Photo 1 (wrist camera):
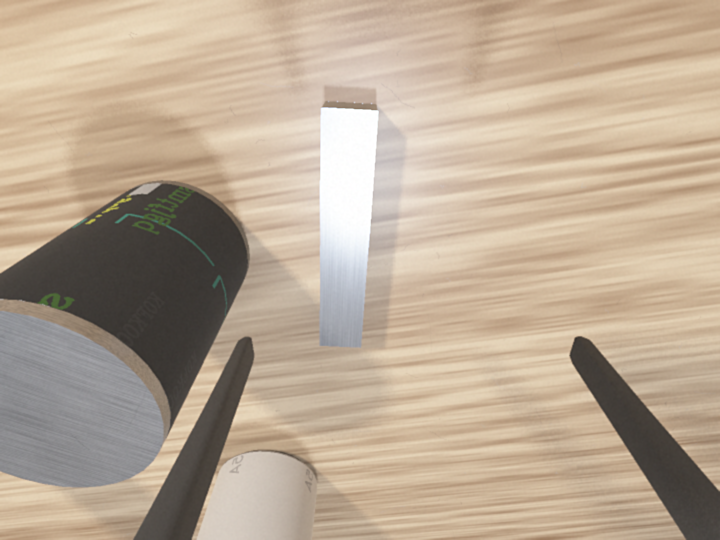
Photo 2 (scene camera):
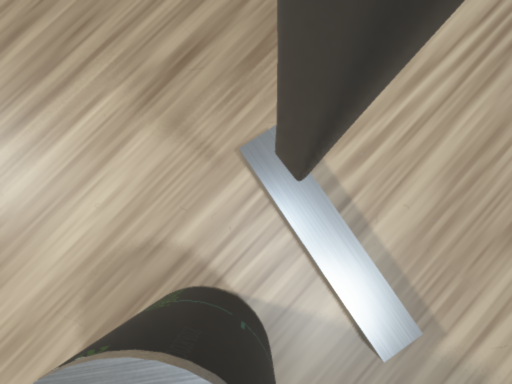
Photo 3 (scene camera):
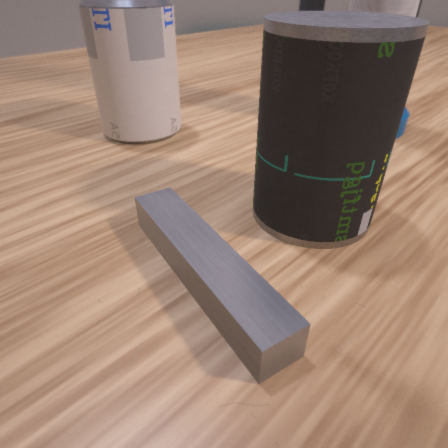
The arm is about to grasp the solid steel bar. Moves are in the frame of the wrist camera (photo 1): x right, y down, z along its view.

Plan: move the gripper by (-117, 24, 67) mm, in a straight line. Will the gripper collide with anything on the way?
Yes.

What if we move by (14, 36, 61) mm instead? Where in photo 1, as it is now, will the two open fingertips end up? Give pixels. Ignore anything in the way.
(334, 414) and (522, 414)
